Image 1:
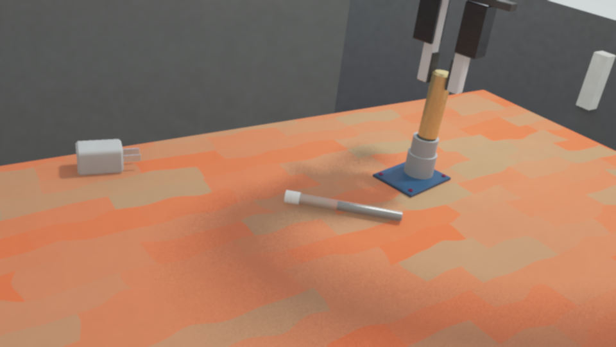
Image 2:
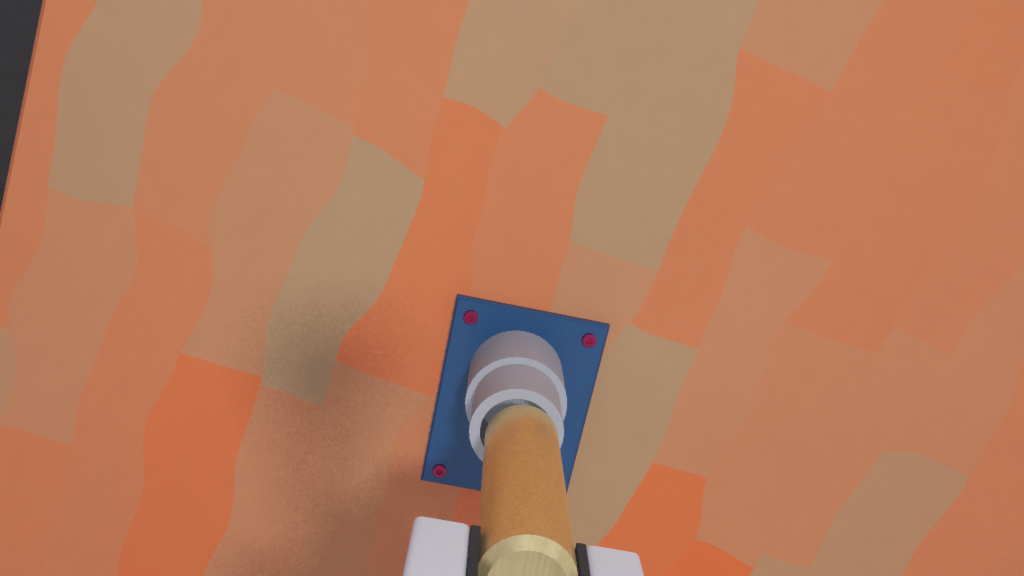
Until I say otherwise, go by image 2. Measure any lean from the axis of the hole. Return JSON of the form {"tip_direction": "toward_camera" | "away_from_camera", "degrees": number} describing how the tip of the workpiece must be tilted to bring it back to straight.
{"tip_direction": "toward_camera", "degrees": 3}

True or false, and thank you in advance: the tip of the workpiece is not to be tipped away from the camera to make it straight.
True

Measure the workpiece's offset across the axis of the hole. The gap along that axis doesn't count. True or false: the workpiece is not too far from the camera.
False

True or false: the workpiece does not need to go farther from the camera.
True

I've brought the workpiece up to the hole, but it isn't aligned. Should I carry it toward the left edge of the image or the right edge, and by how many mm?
The left edge, 1.2 mm

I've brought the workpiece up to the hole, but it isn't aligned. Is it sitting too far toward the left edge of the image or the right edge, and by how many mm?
The right edge, 1.2 mm

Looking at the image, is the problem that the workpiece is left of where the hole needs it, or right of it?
It's right of it.
